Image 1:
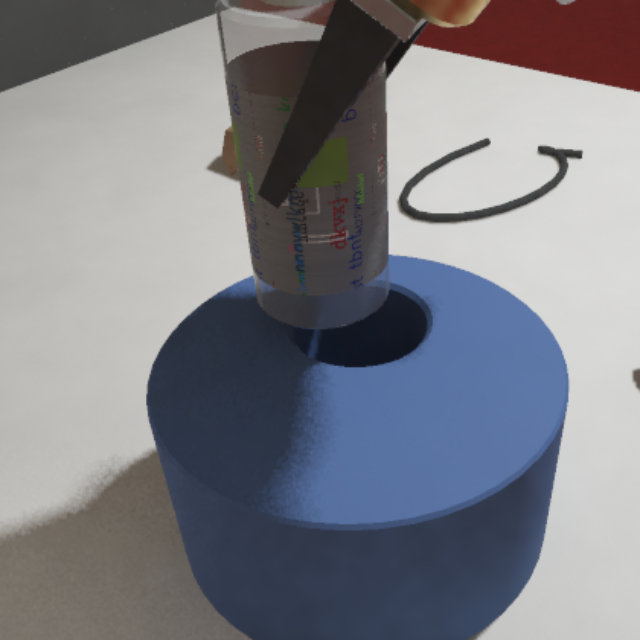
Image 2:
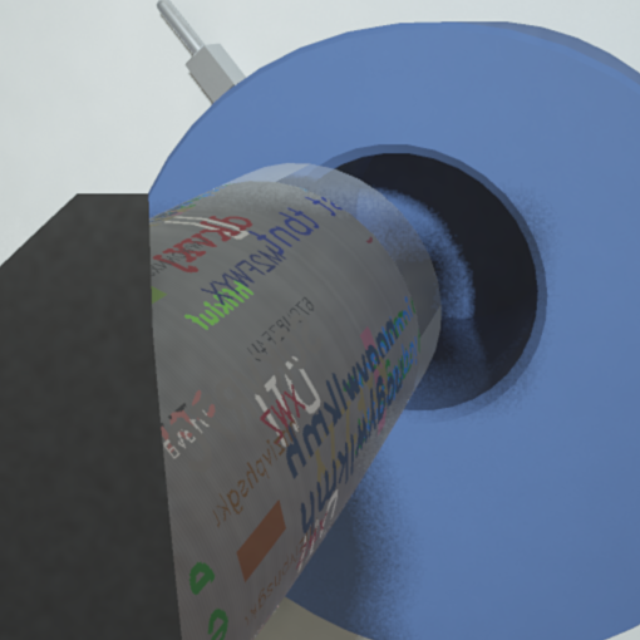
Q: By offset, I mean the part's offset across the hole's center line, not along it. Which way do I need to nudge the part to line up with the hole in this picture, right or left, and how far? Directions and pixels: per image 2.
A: Right, 14 mm
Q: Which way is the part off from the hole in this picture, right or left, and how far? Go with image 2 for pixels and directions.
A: Left, 14 mm
